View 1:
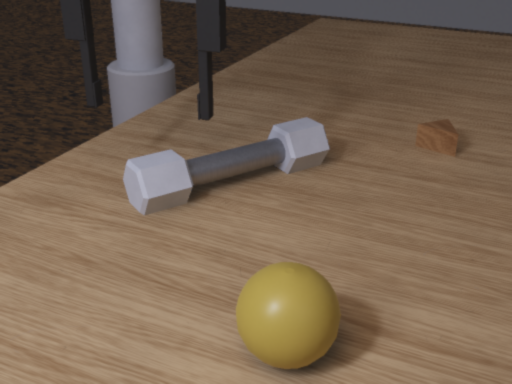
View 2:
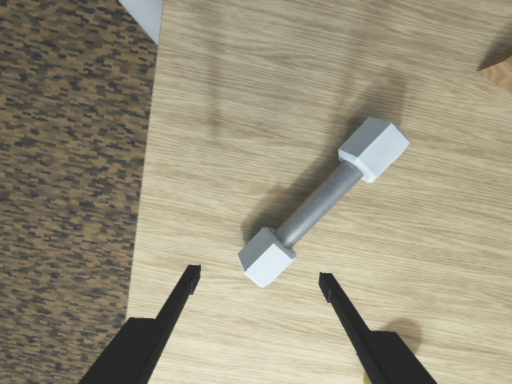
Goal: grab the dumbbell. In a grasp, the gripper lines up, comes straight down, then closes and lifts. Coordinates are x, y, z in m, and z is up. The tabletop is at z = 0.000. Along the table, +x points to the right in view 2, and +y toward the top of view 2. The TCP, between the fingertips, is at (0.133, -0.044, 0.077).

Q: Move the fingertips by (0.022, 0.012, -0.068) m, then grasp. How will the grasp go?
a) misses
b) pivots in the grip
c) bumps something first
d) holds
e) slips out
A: b

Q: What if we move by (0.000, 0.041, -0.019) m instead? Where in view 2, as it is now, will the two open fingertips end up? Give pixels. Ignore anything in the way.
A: (204, 212) and (314, 219)

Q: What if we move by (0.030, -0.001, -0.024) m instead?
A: (242, 256) and (344, 262)
